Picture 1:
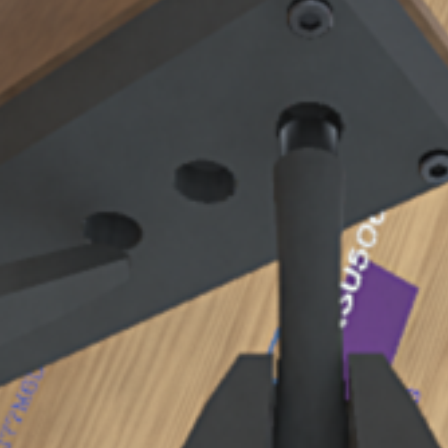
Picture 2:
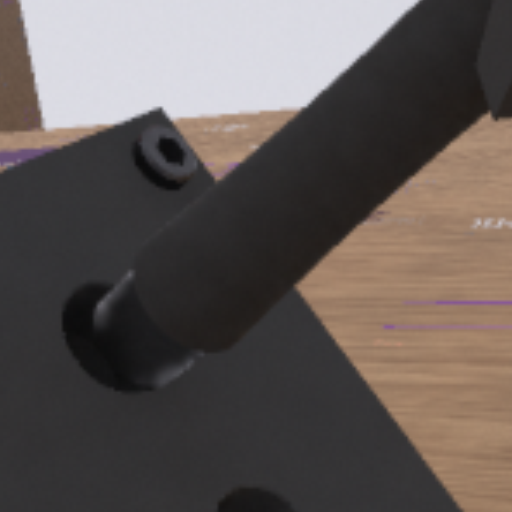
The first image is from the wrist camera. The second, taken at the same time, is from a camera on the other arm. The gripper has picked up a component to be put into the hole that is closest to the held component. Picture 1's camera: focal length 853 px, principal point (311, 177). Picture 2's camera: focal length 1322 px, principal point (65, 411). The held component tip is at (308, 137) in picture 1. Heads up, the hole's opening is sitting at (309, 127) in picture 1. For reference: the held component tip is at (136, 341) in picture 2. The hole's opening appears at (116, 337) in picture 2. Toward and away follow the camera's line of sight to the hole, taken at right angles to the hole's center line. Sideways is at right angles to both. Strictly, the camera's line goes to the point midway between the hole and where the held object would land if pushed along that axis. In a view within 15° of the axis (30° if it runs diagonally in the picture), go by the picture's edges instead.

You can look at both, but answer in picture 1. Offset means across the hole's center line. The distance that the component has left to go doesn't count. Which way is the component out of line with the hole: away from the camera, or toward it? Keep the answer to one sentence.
It is out of line away from the camera.

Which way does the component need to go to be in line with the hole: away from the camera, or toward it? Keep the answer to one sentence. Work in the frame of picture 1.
It needs to go toward the camera.
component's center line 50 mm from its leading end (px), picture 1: (310, 408)
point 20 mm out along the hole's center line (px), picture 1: (309, 218)
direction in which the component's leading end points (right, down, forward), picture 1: [-0.01, -0.72, 0.69]
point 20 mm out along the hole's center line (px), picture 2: (249, 215)
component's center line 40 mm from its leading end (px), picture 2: (451, 58)
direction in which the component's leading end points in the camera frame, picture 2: [-0.50, 0.44, 0.74]
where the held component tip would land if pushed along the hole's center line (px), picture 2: (135, 342)
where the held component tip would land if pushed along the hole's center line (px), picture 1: (308, 136)
